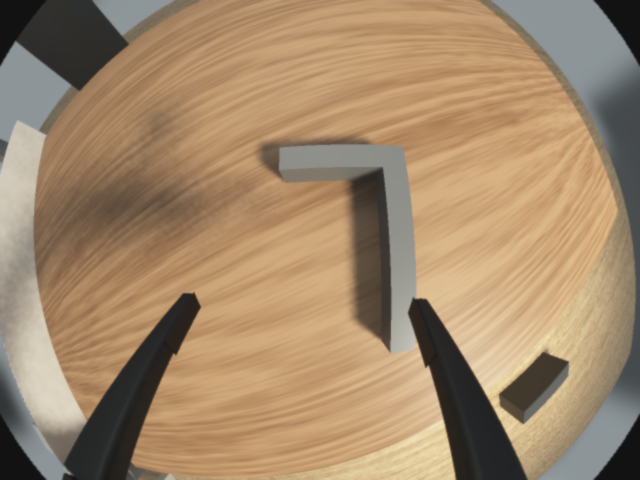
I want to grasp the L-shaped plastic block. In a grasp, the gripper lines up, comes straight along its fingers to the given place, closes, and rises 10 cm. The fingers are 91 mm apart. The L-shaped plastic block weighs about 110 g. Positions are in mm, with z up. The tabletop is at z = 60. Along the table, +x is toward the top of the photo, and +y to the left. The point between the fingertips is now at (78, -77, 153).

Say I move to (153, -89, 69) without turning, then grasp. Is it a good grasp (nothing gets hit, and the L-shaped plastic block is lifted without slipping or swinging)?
No

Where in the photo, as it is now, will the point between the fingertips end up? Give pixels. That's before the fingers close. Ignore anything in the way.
(327, 189)

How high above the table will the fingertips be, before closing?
9 mm

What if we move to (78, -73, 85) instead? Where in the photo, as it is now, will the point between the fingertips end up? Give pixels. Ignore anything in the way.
(304, 287)

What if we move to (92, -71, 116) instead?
(296, 268)

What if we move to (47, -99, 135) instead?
(348, 358)

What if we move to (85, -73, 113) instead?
(301, 280)

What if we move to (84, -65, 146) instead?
(272, 289)

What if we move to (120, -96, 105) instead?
(340, 222)

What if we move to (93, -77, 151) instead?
(298, 268)
